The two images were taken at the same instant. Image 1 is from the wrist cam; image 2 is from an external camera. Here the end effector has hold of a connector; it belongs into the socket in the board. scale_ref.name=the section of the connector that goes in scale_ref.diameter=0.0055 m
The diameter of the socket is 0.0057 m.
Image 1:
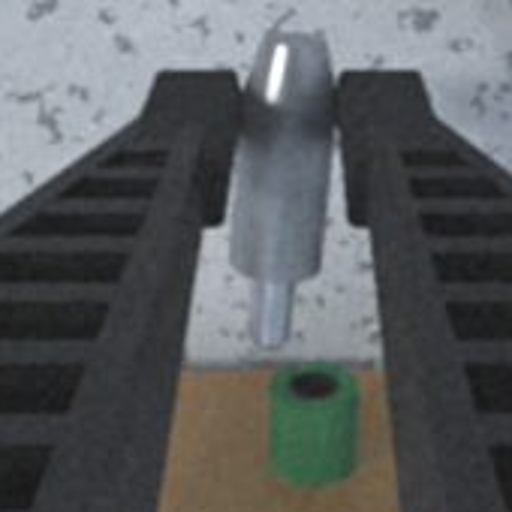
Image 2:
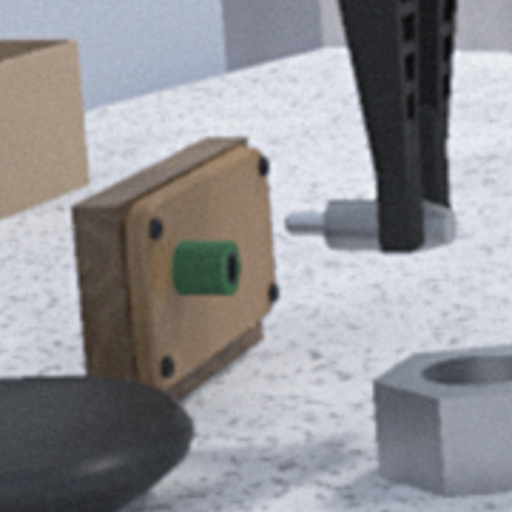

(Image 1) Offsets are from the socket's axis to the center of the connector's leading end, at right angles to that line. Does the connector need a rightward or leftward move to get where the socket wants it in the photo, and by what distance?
Rightward, 6 mm

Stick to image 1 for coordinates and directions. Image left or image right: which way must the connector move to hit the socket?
Image right

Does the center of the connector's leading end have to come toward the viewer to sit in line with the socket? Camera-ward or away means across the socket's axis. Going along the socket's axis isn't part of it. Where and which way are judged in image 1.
No

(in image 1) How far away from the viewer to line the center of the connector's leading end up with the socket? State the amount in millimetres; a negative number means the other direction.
9

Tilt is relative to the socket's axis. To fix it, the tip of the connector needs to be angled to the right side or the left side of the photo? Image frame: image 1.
It needs to be angled to the right side.

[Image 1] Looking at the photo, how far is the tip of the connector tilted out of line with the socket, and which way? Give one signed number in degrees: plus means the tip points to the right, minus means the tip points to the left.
-5°
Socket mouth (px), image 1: (313, 385)
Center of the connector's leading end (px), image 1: (267, 340)
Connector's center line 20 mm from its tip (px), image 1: (281, 194)
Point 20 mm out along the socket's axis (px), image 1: (313, 252)
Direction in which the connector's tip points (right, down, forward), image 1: [-0.09, 0.94, 0.32]
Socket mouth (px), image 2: (231, 268)
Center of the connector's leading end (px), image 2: (288, 223)
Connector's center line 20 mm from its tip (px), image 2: (369, 225)
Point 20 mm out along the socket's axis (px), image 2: (315, 268)
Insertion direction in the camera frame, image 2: [-0.95, 0.02, 0.31]
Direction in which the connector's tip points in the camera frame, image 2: [-0.92, 0.00, 0.39]
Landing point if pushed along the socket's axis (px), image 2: (237, 224)
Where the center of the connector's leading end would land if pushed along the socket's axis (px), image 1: (268, 423)

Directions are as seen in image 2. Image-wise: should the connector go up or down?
Down

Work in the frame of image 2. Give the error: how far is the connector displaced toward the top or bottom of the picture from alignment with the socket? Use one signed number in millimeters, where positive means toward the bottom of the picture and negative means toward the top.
-10 mm
